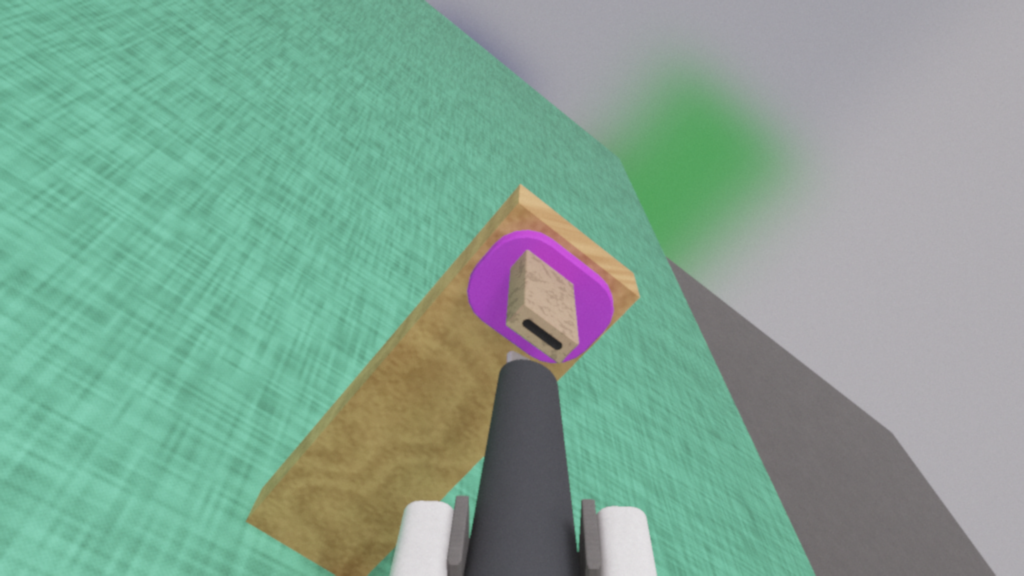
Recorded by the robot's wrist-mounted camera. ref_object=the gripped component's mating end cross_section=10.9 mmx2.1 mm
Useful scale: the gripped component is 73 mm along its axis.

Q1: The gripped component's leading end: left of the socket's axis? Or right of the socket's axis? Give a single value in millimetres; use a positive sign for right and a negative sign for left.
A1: -3

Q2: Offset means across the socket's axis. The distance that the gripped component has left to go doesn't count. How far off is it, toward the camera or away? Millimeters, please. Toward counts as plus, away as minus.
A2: -4 mm

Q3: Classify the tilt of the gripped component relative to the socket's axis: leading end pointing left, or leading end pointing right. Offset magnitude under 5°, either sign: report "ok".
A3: ok

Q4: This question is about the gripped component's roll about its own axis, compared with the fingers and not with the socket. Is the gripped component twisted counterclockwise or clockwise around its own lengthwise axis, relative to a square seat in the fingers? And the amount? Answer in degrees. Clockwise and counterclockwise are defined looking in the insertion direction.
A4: 30° clockwise

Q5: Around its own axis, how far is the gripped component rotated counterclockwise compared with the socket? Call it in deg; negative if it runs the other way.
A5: 9
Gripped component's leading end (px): [528, 363]
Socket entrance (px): [542, 334]
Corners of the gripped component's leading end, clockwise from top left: [511, 349], [550, 370], [546, 377], [506, 356]
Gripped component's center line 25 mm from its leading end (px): [527, 429]
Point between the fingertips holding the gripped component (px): [524, 537]
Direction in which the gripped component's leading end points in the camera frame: [0.03, -0.41, 0.91]
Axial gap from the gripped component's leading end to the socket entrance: 7 mm
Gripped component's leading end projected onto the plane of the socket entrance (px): [529, 348]
